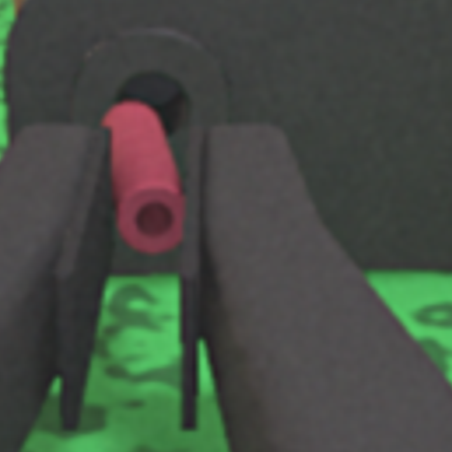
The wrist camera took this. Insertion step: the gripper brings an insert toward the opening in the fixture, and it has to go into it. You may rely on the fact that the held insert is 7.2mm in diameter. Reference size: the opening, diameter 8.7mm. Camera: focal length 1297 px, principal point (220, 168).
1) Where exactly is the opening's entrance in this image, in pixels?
(151, 109)
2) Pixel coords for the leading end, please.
(130, 132)
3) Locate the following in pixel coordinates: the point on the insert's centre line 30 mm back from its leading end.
(154, 219)
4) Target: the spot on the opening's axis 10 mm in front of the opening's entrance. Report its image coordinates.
(150, 133)
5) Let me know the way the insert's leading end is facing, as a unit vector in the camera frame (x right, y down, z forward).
[-0.14, -0.31, 0.94]
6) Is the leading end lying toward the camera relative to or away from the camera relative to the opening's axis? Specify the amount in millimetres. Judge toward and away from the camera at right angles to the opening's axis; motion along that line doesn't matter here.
Away, 1.0 mm
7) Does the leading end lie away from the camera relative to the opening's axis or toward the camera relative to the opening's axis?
Away
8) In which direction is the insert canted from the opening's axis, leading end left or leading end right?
Left
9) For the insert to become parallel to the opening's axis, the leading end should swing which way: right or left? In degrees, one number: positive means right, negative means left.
6
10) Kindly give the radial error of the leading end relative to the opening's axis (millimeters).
2.6 mm
